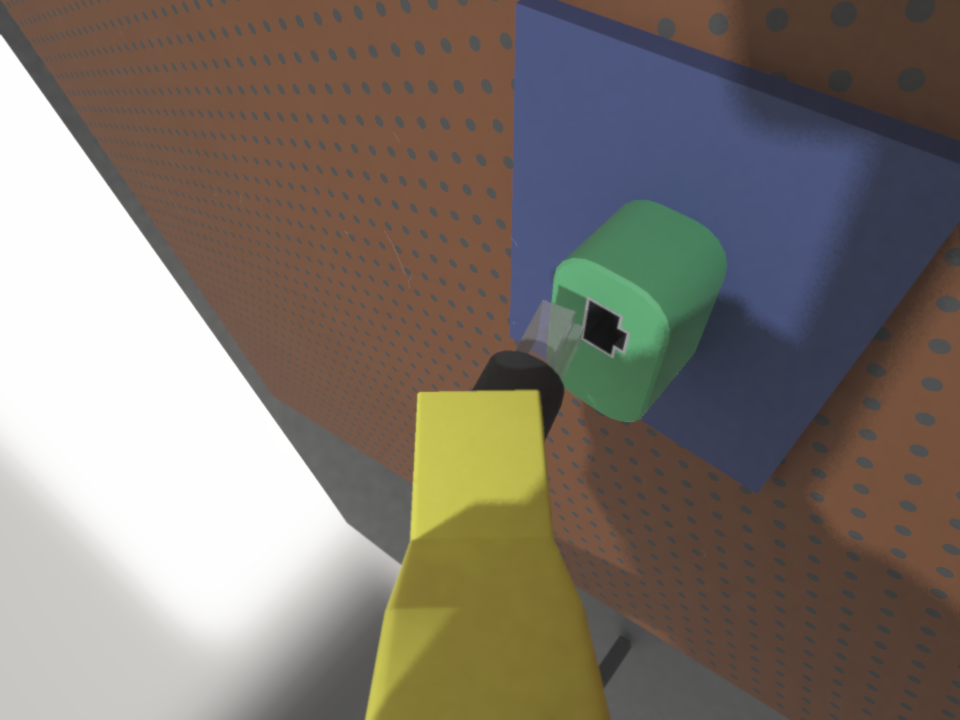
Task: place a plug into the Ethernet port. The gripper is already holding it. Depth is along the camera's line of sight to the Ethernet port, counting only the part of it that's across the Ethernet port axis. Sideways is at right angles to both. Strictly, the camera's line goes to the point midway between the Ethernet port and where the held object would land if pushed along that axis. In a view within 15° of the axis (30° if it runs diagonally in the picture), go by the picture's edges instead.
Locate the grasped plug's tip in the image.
[556, 324]
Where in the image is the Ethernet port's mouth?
[600, 328]
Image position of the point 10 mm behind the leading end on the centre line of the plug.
[536, 361]
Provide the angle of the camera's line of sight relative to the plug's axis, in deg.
52
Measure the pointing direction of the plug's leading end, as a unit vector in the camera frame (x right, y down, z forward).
[0.42, -0.73, 0.54]
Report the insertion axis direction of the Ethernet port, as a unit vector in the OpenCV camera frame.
[0.65, -0.62, 0.44]
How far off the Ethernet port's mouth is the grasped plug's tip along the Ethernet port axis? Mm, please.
8 mm
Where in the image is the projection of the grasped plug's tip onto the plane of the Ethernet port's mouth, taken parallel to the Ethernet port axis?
[579, 300]
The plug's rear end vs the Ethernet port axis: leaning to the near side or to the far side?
near side
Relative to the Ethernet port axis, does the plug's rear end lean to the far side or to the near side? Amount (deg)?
6 degrees to the near side
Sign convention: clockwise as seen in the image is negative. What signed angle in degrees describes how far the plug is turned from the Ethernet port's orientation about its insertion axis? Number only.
-3
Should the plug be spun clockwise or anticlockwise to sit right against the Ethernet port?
anticlockwise
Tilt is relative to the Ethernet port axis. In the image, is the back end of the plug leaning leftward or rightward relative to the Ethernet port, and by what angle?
Rightward, 14°
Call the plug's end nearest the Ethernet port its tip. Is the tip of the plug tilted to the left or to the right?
The tip is tilted to the left.
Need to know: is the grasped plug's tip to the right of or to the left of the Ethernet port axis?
left
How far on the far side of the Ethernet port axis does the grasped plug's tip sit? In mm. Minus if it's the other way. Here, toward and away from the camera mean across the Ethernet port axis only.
-2
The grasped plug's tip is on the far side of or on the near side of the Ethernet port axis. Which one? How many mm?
2 mm to the near side
